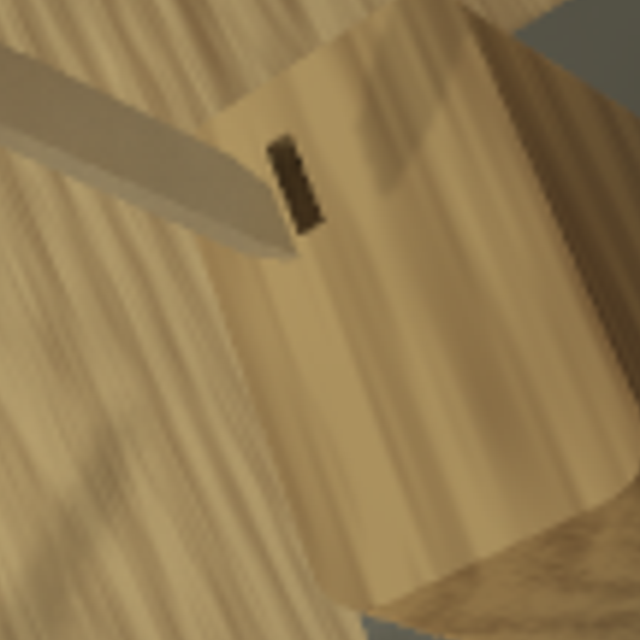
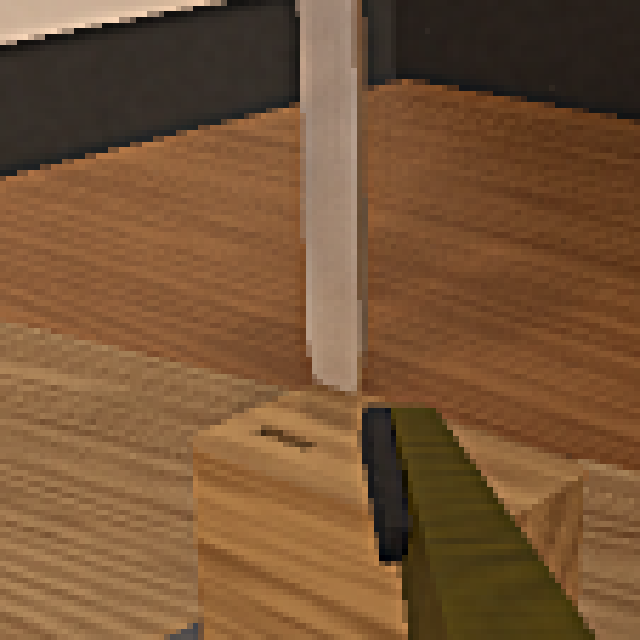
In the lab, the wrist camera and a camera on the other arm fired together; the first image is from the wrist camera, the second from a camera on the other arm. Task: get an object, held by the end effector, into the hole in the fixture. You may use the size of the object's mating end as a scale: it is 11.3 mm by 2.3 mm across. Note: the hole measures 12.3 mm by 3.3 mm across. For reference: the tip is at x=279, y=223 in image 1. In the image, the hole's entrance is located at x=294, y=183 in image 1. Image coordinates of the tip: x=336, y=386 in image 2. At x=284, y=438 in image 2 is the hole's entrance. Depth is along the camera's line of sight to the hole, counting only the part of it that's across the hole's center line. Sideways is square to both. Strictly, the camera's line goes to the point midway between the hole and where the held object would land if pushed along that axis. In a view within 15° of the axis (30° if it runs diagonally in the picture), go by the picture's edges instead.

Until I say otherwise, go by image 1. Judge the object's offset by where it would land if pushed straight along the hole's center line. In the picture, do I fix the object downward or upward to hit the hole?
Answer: Fix it upward in the picture.
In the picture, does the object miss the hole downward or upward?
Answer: It misses downward in the picture.
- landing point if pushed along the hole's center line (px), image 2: x=338, y=449
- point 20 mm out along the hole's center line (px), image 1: x=187, y=130
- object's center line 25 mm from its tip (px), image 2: x=335, y=241
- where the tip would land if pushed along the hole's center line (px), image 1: x=339, y=252
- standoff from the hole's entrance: 11 mm
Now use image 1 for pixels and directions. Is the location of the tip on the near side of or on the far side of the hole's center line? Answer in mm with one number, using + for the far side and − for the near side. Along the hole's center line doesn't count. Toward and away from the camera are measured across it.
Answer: -10
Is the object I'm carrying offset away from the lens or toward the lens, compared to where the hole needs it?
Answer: It's offset toward the lens.
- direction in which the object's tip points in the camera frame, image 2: [0.06, 0.93, 0.36]
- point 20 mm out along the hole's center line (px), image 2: x=280, y=327
